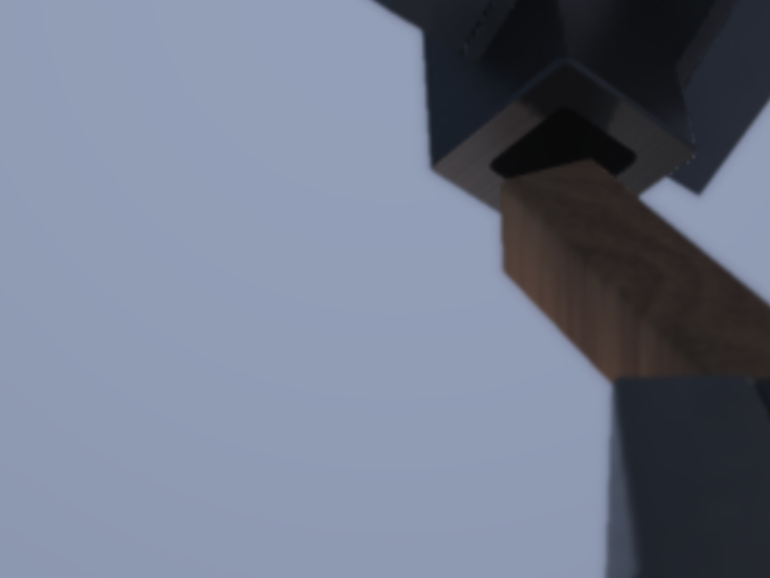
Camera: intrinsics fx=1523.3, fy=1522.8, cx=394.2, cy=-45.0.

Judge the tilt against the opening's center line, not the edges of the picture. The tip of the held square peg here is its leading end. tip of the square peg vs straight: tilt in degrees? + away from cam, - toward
+15°
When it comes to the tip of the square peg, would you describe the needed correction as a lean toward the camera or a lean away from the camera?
Toward
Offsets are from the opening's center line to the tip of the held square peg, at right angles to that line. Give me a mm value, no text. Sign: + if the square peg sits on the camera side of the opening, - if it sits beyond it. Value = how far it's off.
-2.0
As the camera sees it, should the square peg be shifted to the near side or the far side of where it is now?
the near side
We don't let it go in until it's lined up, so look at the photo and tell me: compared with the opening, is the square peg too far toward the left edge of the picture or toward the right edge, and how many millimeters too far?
Toward the left edge, 2.2 mm
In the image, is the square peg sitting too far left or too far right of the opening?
Left
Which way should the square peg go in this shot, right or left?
It should go right.
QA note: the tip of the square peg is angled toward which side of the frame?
Left
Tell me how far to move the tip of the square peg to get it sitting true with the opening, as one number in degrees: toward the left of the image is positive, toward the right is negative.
-25°
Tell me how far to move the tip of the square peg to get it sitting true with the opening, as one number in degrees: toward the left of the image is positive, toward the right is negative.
-25°
